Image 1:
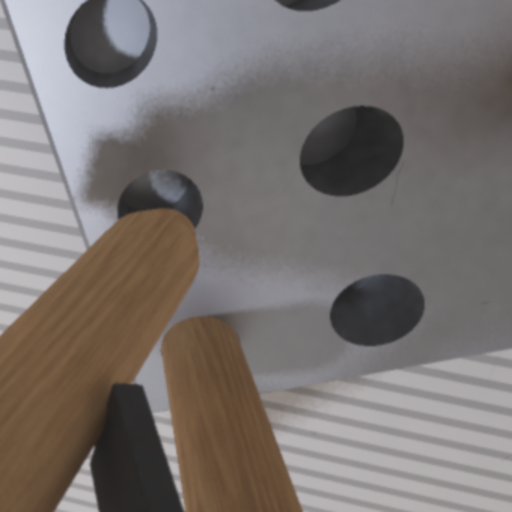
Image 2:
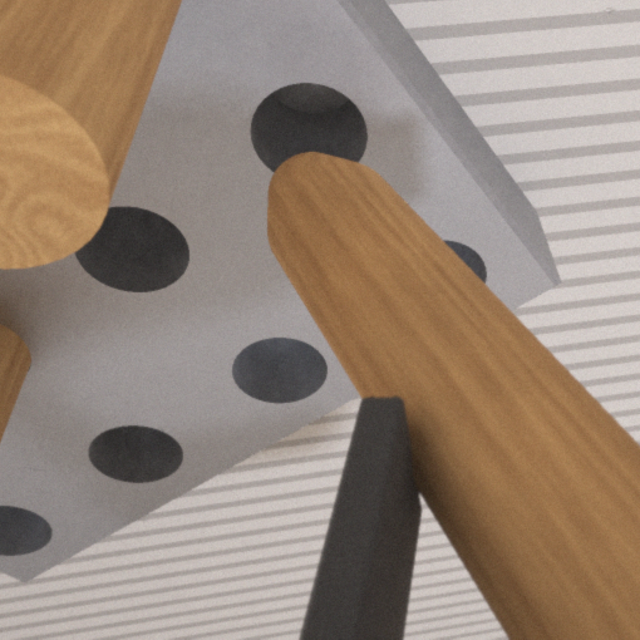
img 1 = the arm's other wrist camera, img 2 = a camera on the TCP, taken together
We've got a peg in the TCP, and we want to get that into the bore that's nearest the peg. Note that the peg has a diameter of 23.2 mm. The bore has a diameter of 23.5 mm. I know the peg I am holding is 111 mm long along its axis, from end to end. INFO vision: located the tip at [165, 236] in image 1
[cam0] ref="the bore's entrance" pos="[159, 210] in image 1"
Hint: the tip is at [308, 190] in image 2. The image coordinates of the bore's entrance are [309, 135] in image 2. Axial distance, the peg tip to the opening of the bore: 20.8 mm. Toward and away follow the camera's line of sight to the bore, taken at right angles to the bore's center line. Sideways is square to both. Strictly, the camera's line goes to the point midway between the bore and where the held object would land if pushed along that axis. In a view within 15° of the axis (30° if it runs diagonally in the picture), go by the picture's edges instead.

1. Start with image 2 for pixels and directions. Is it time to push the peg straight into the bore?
Not yet. Swing the peg's back end 18° left and 9° away from the camera, pivoting on its tip. Then slide it straight in.
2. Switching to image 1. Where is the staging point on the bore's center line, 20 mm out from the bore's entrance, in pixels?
[165, 235]
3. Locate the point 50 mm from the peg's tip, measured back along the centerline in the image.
[92, 327]
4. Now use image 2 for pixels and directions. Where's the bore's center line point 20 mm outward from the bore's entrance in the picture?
[308, 188]
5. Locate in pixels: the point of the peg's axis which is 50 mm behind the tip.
[418, 331]
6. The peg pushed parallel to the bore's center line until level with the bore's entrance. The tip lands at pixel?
[310, 135]
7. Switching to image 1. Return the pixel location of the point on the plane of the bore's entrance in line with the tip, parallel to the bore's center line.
[159, 210]
